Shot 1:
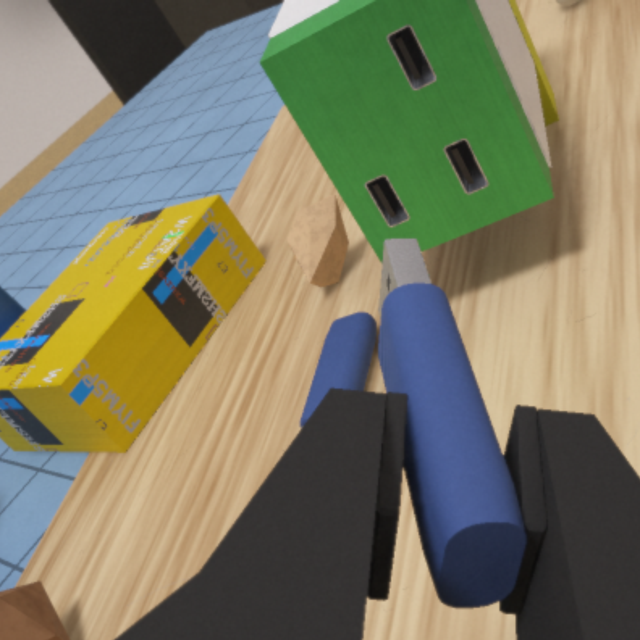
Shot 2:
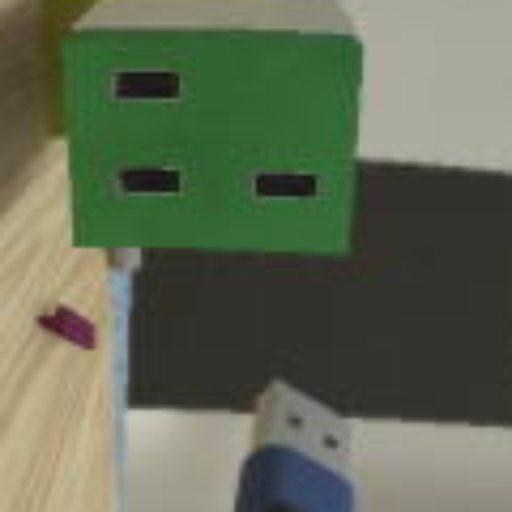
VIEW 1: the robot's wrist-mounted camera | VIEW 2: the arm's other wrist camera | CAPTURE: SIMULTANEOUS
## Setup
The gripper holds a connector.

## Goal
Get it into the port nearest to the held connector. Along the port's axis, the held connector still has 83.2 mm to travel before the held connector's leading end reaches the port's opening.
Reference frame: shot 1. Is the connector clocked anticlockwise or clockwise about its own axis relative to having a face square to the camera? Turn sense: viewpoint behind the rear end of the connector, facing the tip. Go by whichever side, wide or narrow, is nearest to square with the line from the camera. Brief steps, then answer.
Across its tip, its midline runs from (380, 275) to (412, 275)
Square to the camera, that would run from (381, 280) to (412, 270)
So it's rolled about 18° clockwise
Answer: clockwise

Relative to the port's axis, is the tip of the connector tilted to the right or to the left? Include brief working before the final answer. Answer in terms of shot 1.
Tip at (396, 275)
50 mm back along its center line: (479, 562)
If it were straight, that would be at (368, 566)
The difference has a component of 110.0 px to the right
At about 10.46 px/mm, that's 110.0 / 10.46 = 10.5 mm
Its rear end leans asin(10.5 / 50) = 12° that way, so its tip points to the left
Answer: left

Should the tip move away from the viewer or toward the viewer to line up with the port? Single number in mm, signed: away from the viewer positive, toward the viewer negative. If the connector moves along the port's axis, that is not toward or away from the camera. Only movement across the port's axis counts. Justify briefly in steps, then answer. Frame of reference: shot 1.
Shot 1: tip at (396, 275), port at (412, 58)
Shot 2: tip at (304, 410), port at (285, 185)
Let g be the gap along the axis, d the offset away from shot 1's camera, and s the offset to the right in shot 1
s ≈ 1.3 mm
In shot 1 it looks 28.3 mm out along the axis: 0.35 g + 0.94 d - 0.01 s = 28.3
In shot 2 it looks 28.6 mm out along the axis: 0.33 g - 0.61 d + 0.72 s = 28.6
Solving: g = 82.6 mm, d = -0.6 mm
Answer: 0.6

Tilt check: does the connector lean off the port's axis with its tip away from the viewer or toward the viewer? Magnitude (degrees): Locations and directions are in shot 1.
away, 1 degree

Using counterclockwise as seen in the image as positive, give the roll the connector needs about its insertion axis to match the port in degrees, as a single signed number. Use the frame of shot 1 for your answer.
32

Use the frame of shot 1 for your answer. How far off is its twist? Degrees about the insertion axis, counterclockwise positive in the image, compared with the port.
-32
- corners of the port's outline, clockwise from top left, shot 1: (387, 36), (409, 25), (435, 79), (414, 89)
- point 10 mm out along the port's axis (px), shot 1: (409, 76)
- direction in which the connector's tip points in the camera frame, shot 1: [-0.13, -0.64, 0.76]
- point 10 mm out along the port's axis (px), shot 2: (287, 201)
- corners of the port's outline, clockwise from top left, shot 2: (254, 171), (317, 174), (315, 198), (253, 195)
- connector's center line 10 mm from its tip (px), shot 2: (299, 467)
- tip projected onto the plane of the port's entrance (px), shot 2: (285, 192)
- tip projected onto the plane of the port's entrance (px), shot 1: (418, 54)
